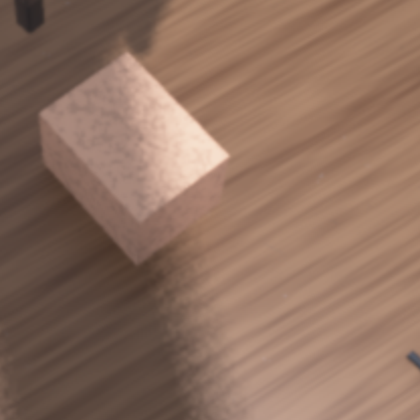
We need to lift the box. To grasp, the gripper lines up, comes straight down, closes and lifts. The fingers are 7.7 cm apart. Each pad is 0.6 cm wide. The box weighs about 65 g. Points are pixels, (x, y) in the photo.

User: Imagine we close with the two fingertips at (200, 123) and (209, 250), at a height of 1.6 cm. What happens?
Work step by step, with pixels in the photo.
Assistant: Way in: clear.
The fingers overlap it by 3.8 cm from their tips.
They meet a corner or a slope.
That's too steep for friction to hold.
Answer: It slips out as the fingers close.
